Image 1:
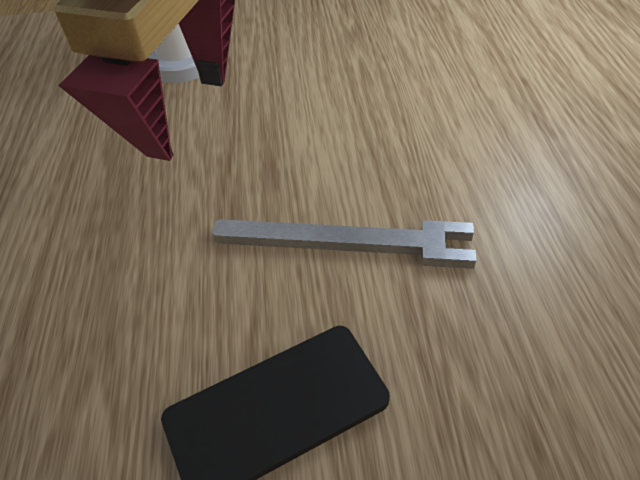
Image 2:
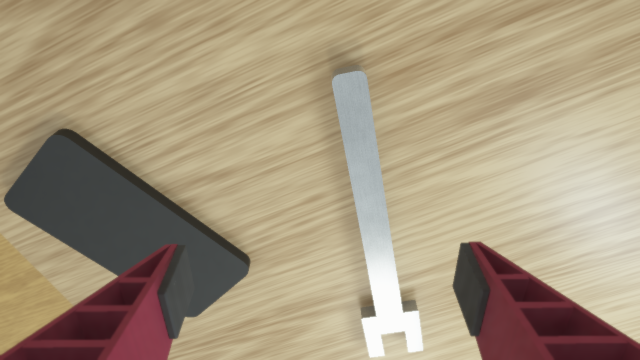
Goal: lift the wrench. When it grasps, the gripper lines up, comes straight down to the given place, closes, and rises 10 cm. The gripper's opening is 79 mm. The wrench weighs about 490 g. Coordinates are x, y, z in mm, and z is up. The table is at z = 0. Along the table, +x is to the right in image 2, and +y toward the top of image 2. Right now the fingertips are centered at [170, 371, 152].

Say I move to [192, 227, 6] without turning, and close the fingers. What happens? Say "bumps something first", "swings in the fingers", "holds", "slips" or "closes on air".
holds

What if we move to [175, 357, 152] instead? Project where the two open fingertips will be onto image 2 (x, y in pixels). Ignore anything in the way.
[212, 300] and [464, 298]

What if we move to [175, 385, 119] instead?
[222, 172] and [450, 170]
